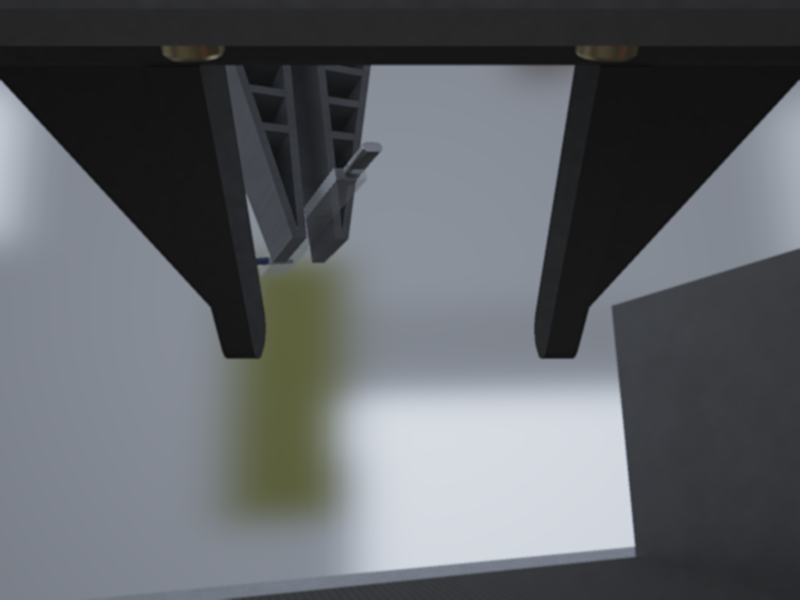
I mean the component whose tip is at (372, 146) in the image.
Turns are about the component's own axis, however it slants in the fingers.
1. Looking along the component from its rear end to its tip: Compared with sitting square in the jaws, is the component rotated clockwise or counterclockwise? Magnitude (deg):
5.8° clockwise
